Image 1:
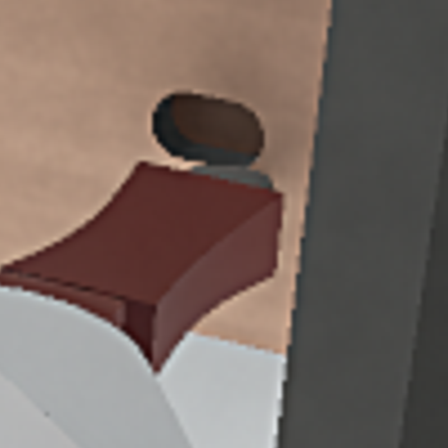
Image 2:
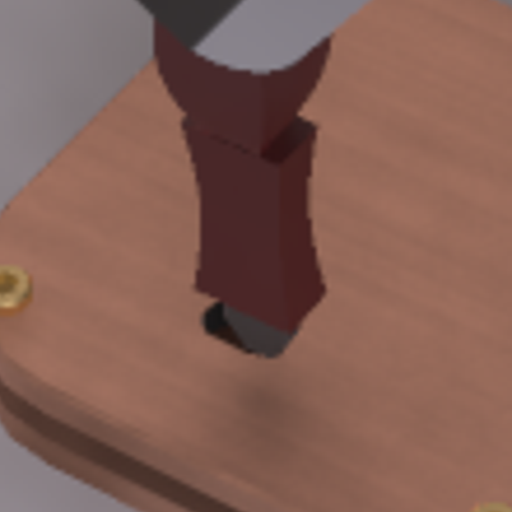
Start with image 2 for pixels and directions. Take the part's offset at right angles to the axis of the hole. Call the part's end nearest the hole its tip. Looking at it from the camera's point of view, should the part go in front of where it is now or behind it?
behind
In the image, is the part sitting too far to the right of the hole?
Yes
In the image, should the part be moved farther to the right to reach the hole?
No
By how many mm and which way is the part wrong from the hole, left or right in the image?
1 mm right
